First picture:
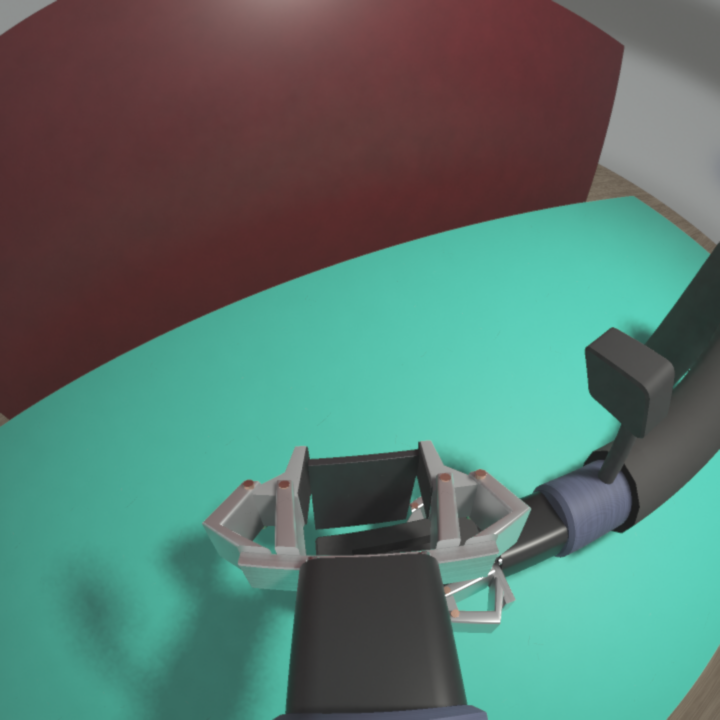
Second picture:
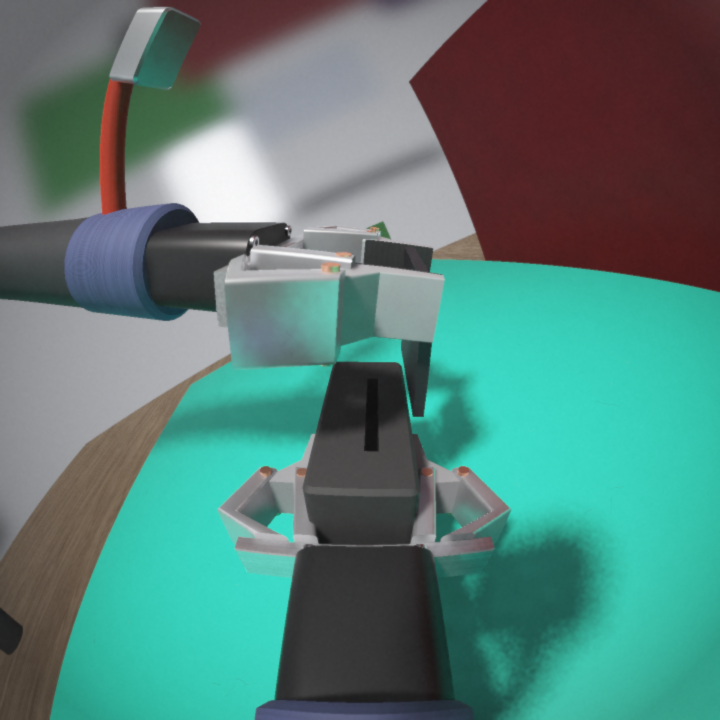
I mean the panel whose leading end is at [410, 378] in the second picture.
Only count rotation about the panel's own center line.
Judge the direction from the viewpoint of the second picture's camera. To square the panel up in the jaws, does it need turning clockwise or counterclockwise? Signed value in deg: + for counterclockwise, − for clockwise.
-8

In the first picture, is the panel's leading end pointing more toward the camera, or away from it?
away

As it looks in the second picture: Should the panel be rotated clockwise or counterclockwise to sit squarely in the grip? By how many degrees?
8° clockwise

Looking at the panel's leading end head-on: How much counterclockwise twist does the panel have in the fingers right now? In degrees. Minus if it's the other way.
-8

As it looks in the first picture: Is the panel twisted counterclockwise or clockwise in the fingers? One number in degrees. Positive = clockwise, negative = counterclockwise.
-8
